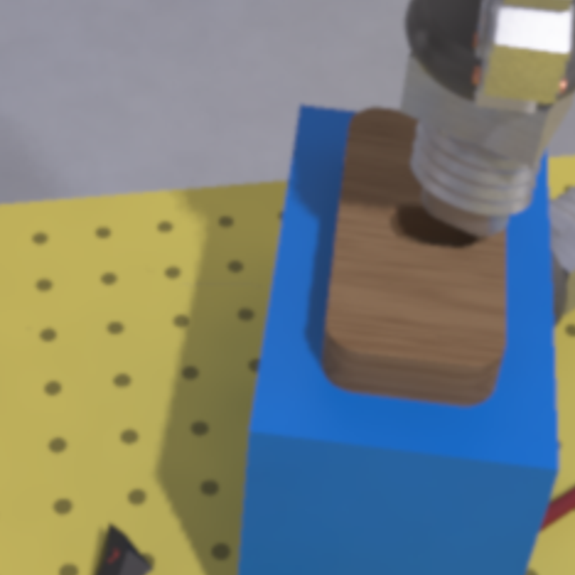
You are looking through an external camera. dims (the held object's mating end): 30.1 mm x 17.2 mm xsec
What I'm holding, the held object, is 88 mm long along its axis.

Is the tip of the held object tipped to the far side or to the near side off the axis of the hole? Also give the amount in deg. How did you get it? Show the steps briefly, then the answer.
Tip at (464, 209)
30 mm back along its center line: (477, 147)
If it were straight, that would be at (478, 143)
The difference has a component of 4.1 px to the near side
At about 2.11 px/mm, that's 4.1 / 2.11 = 1.9 mm
Its back end leans asin(1.9 / 30) = 4° that way, so its tip points to the far side
=> 4° to the far side
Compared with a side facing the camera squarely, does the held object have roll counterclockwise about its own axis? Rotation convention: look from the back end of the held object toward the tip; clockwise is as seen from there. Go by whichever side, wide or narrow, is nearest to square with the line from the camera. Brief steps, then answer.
Across its tip, its midline runs from (425, 192) to (503, 226)
Square to the camera, that would run from (422, 200) to (506, 219)
So it's rolled about 15° clockwise
=> No
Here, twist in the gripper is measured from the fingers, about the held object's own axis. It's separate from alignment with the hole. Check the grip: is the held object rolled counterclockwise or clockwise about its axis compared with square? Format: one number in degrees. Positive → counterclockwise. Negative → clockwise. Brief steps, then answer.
Across its tip, its midline runs from (425, 192) to (503, 226)
Square in the fingers, that would run from (421, 204) to (506, 214)
So it's rolled about 23° clockwise
=> -23
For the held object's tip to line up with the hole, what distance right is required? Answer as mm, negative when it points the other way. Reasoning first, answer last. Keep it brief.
Tip at (464, 209), hole at (435, 224)
Gap along the axis ≈ 10.3 mm
Pushed straight in, it lands at (459, 231)
Its miss has a component of 24.8 px right
Scale that way ≈ 3.0 px/mm
Offset = 24.8 / 3.0 = 8.3 mm
=> -8.3
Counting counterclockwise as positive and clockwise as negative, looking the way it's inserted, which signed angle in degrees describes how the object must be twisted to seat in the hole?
23°
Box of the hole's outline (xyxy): [391, 203, 480, 246]
